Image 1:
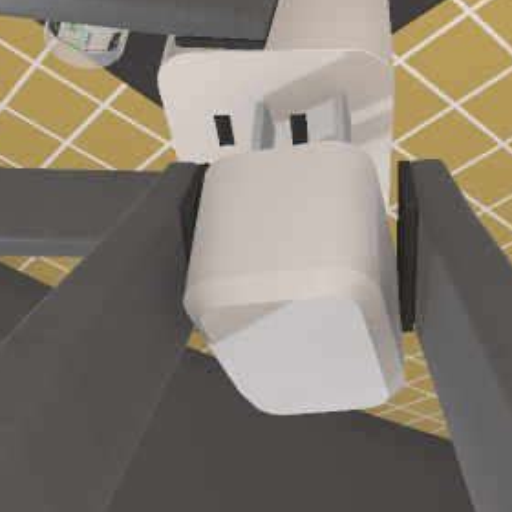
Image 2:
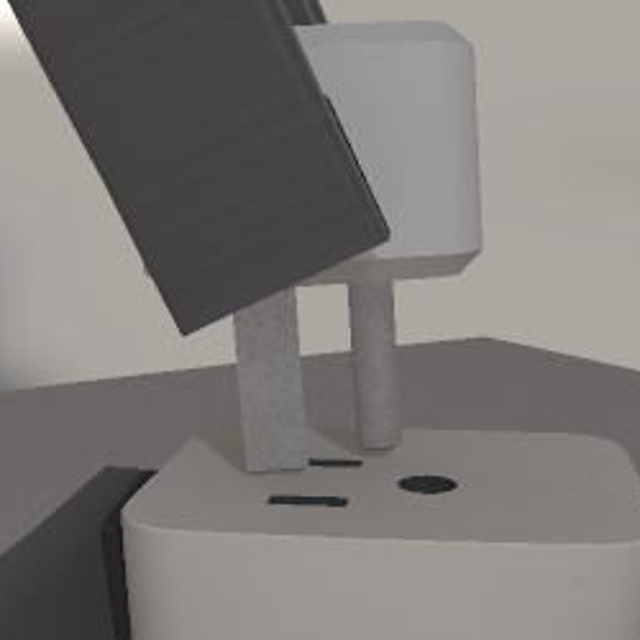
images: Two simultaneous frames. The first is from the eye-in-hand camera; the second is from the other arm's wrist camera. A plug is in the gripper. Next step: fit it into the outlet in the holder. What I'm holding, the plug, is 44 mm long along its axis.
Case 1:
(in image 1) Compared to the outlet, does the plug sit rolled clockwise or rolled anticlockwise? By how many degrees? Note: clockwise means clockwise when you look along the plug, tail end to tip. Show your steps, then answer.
Across its tip, its midline runs from (269, 137) to (352, 125)
Matched to the outlet, that would run from (268, 132) to (353, 130)
So it's rolled about 10° anticlockwise
=> anticlockwise, 10 deg
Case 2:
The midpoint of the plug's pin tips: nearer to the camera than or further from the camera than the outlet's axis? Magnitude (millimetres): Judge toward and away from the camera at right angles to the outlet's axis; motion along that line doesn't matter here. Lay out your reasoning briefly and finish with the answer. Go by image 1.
Image 1: tip at (310, 131), outlet at (264, 150)
Image 2: tip at (325, 450), outlet at (368, 482)
Let g be the gap along the axis, d the offset away from image 1's camera, and s the offset to the right in image 1
s ≈ 7.6 mm
In image 1 it looks -3.9 mm out along the axis: 0.74 g + 0.67 d - 0.03 s = -3.9
In image 2 it looks -4.6 mm across the axis (right is positive): 0.98 d + 0.22 s = -4.6
Solving: g = 0.8 mm, d = -6.4 mm
=> nearer, 6.4 mm
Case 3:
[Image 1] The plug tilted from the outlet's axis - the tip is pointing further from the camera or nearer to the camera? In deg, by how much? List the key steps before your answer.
If it were straight, the plug would be seen about 46° from end-on
It's seen about 43° from end-on
Its tail end leans 46 - 43 = 3° nearer to the camera, so its tip points further from the camera
=> further, 3 deg
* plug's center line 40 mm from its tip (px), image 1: (302, 339)
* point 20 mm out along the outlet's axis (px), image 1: (255, 245)
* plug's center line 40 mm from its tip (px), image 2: (302, 74)
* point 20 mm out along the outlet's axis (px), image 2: (369, 282)
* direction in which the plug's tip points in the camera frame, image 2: [0.04, 0.97, 0.23]
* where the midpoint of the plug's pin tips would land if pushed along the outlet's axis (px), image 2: (325, 457)
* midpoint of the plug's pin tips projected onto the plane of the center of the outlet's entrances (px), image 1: (311, 128)
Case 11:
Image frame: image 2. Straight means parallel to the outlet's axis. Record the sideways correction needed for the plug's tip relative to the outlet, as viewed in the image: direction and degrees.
Left, 4°
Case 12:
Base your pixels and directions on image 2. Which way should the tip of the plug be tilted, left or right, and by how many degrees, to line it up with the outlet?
Left, 4 degrees
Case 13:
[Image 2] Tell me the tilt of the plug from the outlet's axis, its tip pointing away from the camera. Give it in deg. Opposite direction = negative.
-1
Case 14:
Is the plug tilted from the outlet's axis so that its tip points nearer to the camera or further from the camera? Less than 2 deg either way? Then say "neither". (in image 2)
neither
